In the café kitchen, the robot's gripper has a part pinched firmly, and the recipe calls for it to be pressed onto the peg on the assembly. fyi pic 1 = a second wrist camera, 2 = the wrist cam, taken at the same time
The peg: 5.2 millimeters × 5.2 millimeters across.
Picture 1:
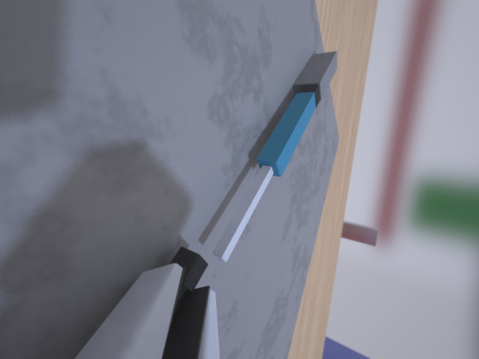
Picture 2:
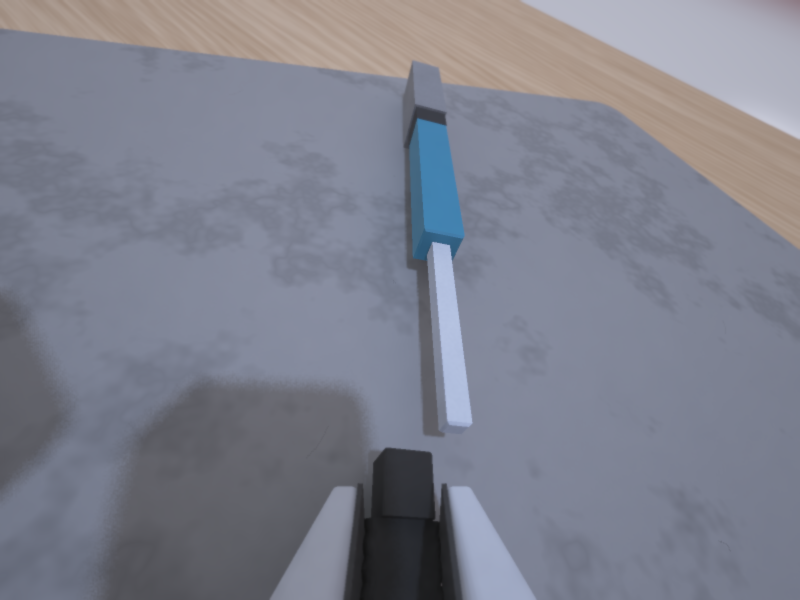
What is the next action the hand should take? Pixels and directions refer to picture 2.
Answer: Turn the part 3° anticlockwise, as seen from its rear end. Shift the part 10.7 mm to the right. Then guide it straight on.

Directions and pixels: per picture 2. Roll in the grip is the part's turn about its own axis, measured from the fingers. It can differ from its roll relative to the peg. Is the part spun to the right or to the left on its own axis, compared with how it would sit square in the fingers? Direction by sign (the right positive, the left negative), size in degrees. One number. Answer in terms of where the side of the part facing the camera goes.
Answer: 17
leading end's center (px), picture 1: (195, 255)
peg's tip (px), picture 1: (218, 258)
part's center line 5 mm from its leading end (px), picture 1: (187, 267)
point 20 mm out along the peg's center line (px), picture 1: (191, 307)
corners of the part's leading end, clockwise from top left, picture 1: (180, 245), (199, 254), (209, 264), (191, 256)
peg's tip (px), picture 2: (455, 429)
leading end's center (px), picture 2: (401, 456)
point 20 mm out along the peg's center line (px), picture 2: (467, 550)
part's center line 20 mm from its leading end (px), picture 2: (402, 588)
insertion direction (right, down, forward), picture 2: [0.00, -0.77, 0.64]
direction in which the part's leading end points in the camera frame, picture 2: [0.00, -0.77, 0.64]
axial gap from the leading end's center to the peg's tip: 4.9 mm
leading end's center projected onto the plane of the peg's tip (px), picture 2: (401, 431)
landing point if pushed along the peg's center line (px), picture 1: (202, 243)

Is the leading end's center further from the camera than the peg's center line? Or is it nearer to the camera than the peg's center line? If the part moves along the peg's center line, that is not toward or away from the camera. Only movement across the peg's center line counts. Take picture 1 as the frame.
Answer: nearer

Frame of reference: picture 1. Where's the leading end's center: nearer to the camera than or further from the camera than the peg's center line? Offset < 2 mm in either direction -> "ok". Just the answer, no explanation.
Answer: nearer
